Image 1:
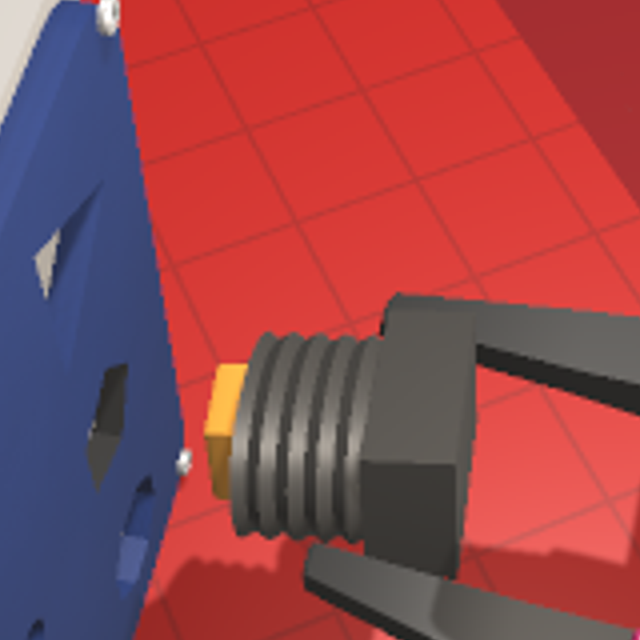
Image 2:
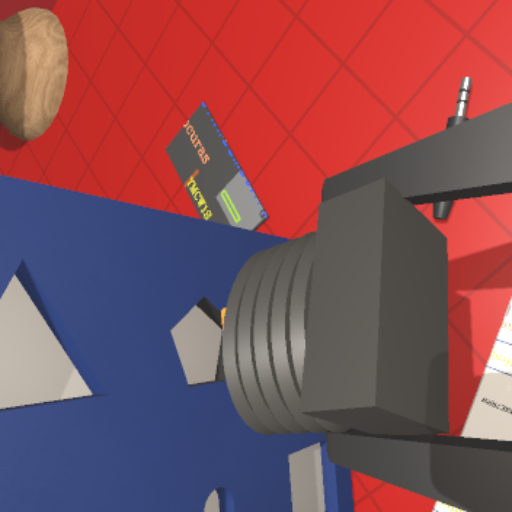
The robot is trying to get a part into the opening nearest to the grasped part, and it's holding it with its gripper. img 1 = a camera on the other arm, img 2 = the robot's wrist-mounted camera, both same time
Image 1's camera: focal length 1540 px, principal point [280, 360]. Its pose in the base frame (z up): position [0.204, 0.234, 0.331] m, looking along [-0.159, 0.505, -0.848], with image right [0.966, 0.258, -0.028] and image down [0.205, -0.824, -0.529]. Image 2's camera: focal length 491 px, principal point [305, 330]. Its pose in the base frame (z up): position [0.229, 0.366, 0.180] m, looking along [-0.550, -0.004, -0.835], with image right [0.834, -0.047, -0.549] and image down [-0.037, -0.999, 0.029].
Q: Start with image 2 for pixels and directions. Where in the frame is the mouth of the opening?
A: [207, 344]

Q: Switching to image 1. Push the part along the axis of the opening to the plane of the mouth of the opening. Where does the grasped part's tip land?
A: [103, 408]

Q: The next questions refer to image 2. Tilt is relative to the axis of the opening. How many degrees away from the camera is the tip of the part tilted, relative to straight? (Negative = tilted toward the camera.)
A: 7°

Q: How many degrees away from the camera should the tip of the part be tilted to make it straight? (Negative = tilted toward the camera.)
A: -7°

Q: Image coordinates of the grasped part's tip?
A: [255, 341]

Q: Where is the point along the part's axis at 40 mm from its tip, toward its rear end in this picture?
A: [394, 312]

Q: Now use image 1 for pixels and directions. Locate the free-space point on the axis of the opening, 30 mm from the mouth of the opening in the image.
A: [262, 452]

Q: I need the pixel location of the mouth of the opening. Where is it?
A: [108, 423]

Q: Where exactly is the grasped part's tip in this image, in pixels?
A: [220, 430]

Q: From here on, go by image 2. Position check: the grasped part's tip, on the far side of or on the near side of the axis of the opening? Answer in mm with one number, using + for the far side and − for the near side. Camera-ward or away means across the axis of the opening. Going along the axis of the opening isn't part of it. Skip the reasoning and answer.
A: -6

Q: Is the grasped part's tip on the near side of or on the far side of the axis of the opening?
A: near side

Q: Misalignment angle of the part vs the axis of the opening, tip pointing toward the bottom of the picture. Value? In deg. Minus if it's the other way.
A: 5

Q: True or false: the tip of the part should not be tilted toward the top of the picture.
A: False

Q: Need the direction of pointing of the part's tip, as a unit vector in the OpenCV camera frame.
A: [-0.75, 0.16, 0.64]

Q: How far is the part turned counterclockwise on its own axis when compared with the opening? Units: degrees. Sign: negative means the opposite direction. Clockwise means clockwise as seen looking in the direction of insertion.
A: -21

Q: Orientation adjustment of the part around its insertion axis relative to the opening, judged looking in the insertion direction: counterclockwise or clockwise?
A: counterclockwise

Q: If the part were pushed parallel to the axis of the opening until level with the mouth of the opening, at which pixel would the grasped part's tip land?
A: [191, 346]

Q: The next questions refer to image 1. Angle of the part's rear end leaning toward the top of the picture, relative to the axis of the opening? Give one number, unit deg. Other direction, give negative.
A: 8

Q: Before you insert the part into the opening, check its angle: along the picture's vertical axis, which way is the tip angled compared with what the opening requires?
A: Down
